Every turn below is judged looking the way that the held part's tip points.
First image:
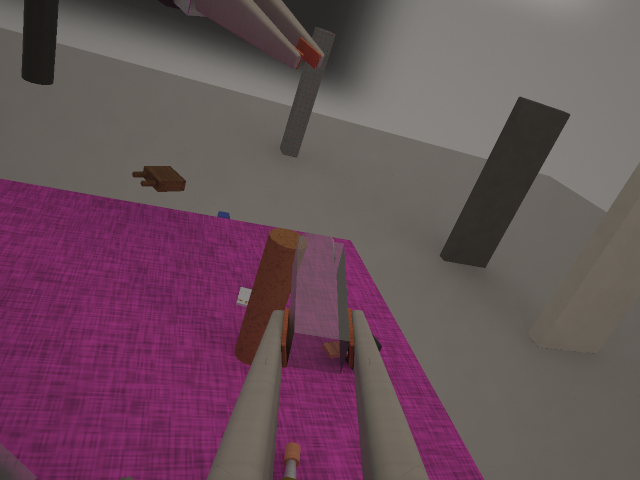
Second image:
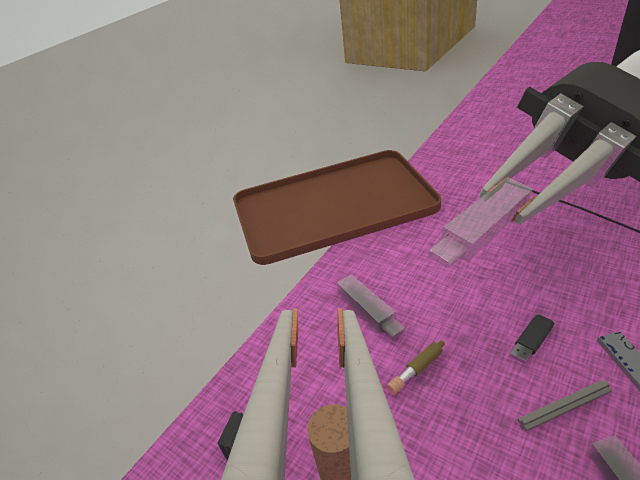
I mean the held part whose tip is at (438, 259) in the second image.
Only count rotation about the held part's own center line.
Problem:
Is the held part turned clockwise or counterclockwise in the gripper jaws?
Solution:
clockwise
